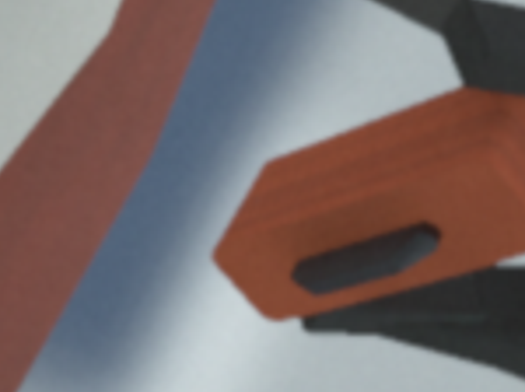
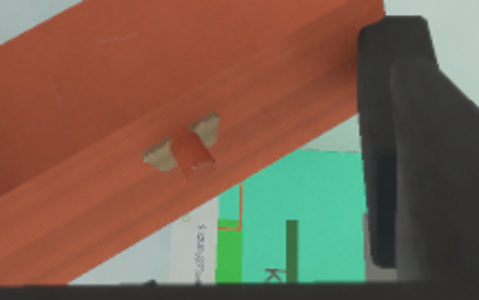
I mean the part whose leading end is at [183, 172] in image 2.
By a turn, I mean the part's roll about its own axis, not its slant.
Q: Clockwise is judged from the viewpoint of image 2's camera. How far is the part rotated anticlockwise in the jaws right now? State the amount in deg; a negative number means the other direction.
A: 30.1

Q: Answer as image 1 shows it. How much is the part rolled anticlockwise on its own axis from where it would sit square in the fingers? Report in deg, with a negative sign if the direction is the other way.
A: -30.1

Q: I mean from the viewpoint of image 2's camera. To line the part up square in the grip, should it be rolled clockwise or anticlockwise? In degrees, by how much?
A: clockwise, 30.1°
